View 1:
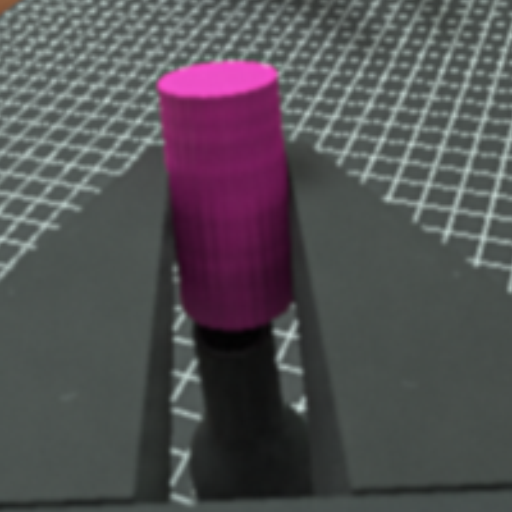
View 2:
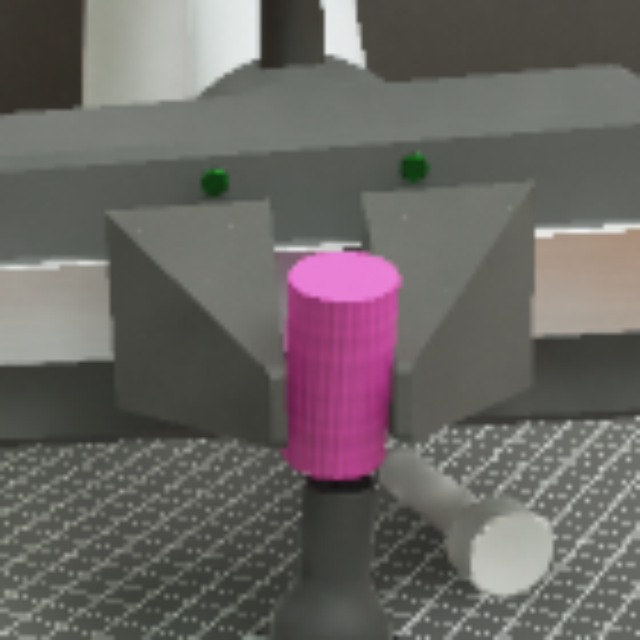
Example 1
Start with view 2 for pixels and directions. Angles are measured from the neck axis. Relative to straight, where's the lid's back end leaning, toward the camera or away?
It's leaning toward the camera.
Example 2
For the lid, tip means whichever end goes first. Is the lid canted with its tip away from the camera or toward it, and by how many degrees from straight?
Tip away from the camera, 13.8°
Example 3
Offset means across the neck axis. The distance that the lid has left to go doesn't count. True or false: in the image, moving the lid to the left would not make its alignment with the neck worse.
False
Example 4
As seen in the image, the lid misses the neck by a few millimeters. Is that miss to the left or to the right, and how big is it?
To the left, 1.5 mm
